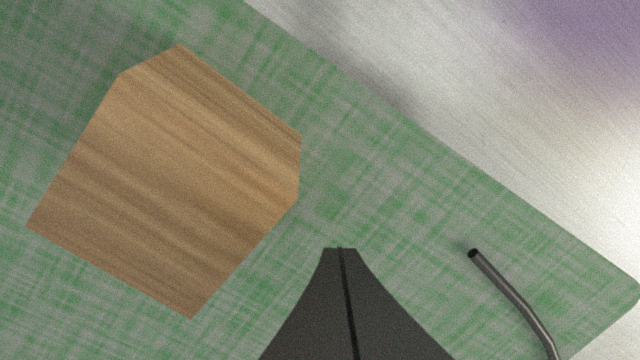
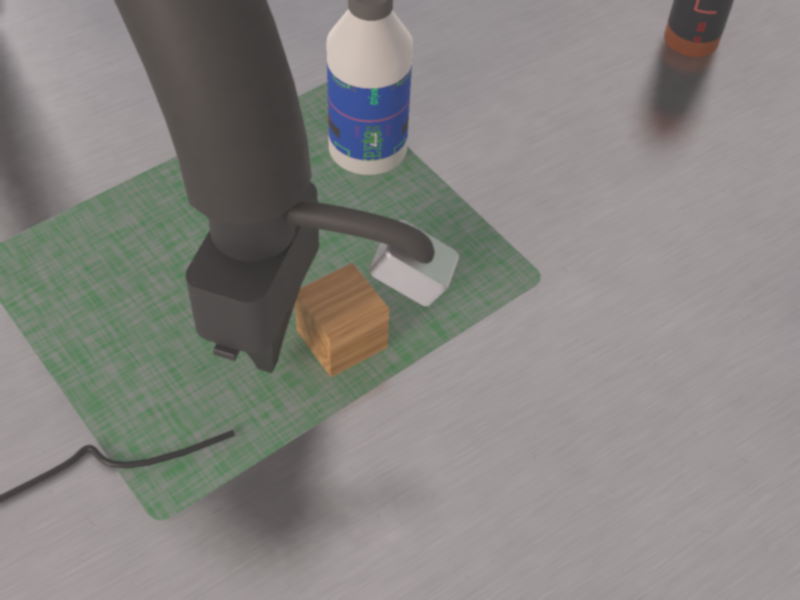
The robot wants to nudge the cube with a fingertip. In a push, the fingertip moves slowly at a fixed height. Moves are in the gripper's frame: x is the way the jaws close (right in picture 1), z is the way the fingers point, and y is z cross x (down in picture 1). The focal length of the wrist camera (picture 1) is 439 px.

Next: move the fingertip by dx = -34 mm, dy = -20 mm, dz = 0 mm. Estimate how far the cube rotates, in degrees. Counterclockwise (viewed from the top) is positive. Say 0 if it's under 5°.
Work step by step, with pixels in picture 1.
The push goes from [338, 258] to [229, 203].
In picture 1, it goes mostly left.
The center of mass is at [185, 173]. Projected to the push's height, it's at [194, 158].
The push's line passes below the center of mass.
Pushing left, below the center of mass, turns it clockwise.
Answer: -15

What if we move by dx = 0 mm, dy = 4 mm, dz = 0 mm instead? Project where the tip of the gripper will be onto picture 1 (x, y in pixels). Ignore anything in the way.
[338, 268]

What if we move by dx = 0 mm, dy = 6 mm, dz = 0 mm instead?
[338, 273]
